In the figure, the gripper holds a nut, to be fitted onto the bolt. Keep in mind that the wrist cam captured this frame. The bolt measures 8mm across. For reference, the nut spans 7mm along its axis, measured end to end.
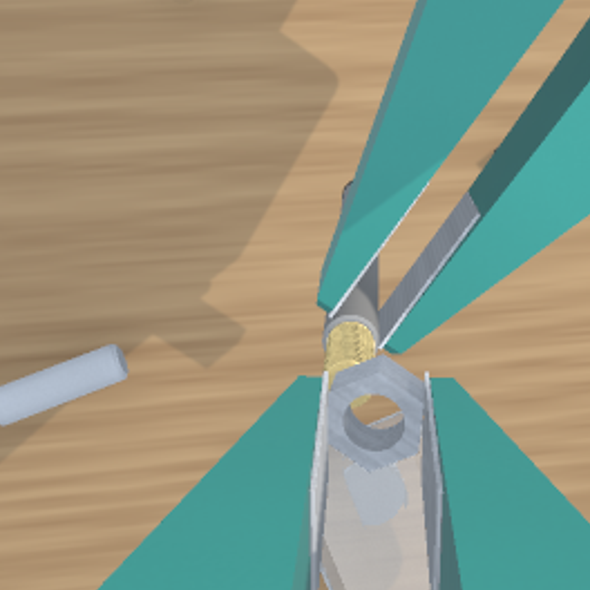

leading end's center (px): [379, 401]
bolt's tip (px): [347, 385]
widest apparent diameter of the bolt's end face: 52 px
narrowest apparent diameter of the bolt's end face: 48 px
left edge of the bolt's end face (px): [321, 384]
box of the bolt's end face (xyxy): [321, 361, 373, 409]
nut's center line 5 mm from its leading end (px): [375, 417]
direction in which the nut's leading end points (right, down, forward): [0.10, -0.23, 0.97]
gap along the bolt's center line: 4.6 mm
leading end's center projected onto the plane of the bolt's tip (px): [378, 387]
